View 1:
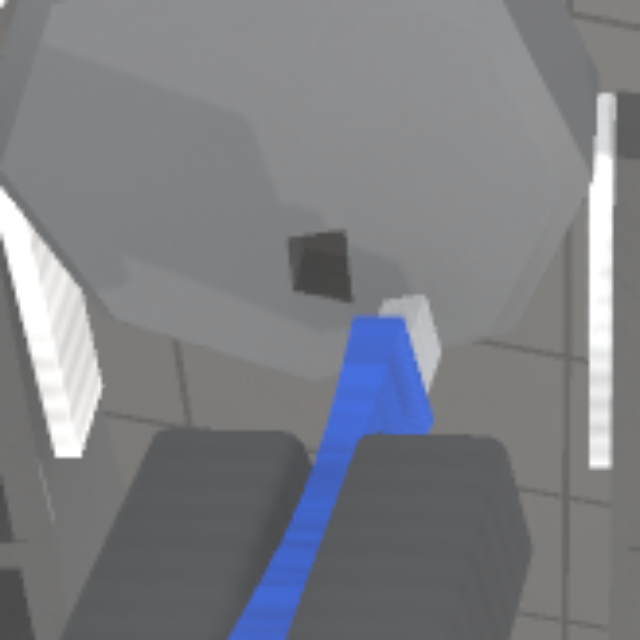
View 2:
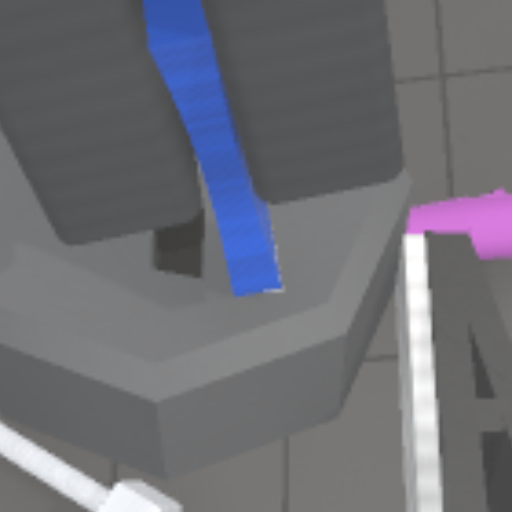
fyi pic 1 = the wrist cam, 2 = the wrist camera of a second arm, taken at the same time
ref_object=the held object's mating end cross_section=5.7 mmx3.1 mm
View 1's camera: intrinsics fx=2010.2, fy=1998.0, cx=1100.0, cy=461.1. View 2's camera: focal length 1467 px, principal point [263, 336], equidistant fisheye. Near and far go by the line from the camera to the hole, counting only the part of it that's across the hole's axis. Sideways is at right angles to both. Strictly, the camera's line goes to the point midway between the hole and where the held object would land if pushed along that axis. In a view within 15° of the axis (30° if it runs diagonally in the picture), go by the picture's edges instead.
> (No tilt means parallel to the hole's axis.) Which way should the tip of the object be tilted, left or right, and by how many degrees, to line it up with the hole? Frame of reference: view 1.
Left, 7 degrees
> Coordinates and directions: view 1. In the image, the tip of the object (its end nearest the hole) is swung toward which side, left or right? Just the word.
right
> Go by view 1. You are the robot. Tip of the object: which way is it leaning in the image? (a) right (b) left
a
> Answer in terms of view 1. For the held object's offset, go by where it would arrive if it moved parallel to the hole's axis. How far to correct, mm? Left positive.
6.8 mm
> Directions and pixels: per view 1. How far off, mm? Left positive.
-6.8 mm
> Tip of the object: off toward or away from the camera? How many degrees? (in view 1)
Toward, 5°
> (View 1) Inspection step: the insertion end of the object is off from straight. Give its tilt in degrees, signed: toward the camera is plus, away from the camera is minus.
5°
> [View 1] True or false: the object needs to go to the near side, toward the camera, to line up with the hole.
True
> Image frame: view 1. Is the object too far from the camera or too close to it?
Too far from the camera, by 2.1 mm.
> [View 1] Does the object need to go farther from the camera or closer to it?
Closer to the camera, by 2.1 mm.
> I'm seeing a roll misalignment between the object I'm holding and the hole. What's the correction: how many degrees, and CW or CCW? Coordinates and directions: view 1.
8° CW
